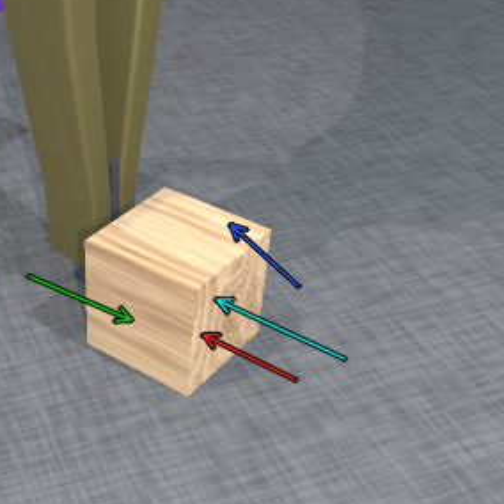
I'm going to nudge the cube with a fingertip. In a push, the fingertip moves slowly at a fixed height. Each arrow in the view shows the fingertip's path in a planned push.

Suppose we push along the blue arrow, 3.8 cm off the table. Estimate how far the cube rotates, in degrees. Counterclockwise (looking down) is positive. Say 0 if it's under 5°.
35
